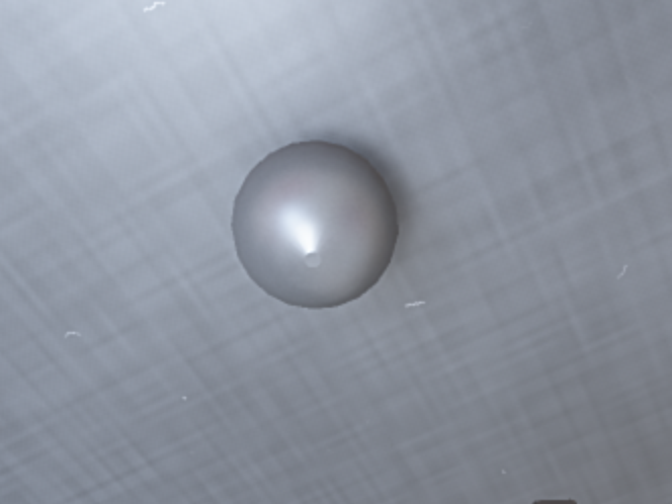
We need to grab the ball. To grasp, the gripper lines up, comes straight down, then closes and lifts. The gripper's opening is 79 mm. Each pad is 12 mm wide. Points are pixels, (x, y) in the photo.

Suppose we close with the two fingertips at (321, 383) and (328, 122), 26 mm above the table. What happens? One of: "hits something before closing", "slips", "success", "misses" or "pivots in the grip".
success
